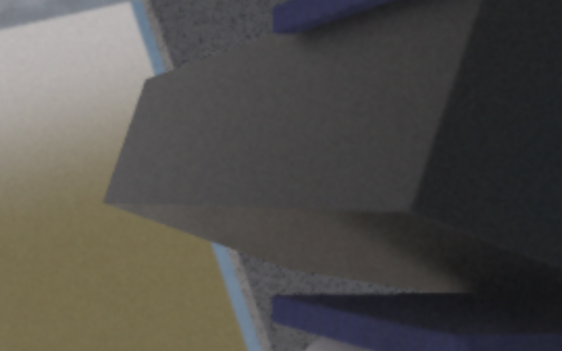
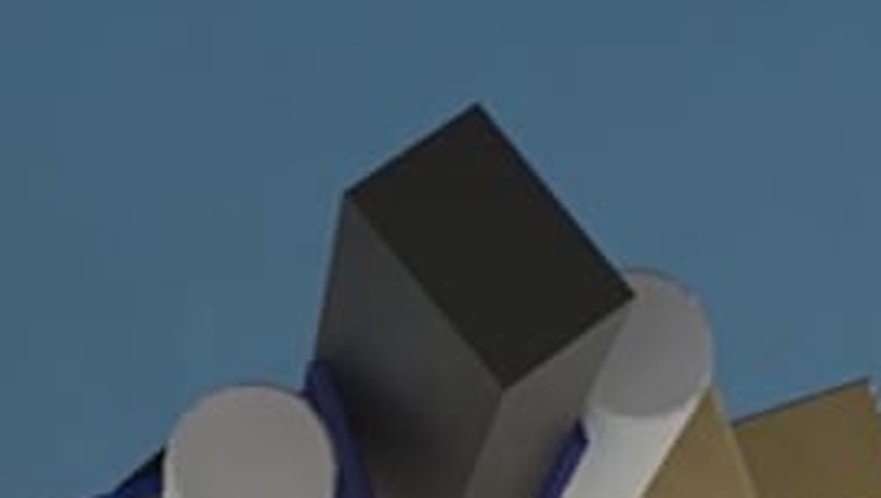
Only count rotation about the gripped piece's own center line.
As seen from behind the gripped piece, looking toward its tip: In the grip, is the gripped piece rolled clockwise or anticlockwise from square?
Clockwise
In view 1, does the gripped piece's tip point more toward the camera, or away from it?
Away
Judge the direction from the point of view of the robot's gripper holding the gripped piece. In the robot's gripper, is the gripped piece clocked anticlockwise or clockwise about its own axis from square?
Clockwise
